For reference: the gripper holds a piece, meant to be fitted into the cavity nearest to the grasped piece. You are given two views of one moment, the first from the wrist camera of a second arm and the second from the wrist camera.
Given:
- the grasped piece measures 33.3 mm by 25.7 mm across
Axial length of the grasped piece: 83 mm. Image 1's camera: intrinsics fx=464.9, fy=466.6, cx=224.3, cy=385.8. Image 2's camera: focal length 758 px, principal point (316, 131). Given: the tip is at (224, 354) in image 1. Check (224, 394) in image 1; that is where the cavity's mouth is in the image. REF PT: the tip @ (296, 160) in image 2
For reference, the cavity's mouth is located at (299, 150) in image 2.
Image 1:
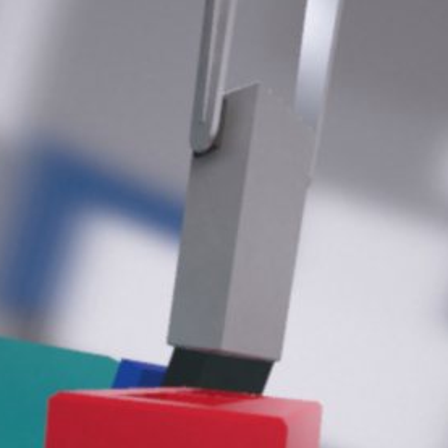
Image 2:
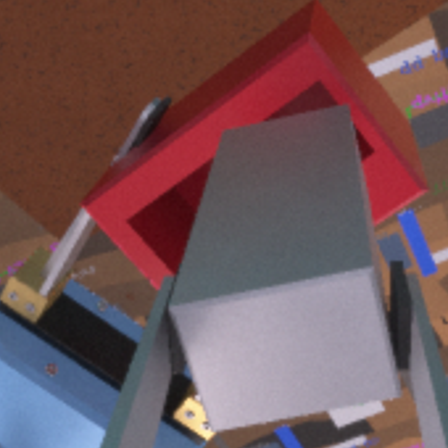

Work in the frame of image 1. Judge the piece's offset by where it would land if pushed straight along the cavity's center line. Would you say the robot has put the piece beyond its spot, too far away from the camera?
Yes
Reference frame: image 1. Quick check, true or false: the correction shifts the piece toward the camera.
True
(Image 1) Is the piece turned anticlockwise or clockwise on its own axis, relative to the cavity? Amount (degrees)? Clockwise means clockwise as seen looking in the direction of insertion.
24° clockwise
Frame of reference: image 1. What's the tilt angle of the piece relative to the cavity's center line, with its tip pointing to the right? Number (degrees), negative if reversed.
-3
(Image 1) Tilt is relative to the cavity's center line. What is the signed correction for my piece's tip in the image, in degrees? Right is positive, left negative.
3°
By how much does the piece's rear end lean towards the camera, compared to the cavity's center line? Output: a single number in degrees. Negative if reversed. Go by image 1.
1
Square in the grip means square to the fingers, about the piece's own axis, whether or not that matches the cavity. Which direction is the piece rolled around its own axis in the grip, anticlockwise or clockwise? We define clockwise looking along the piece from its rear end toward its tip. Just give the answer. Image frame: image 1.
Anticlockwise
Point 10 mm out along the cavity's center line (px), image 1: (227, 366)
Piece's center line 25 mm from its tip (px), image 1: (234, 283)
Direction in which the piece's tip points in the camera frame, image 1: [-0.14, 0.99, 0.05]
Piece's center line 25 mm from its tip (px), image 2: (294, 201)
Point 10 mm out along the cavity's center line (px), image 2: (297, 162)
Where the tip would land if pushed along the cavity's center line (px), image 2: (299, 143)
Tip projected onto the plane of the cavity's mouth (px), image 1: (221, 393)
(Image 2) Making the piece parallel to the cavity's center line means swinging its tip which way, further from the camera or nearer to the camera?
Further
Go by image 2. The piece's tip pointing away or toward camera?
toward
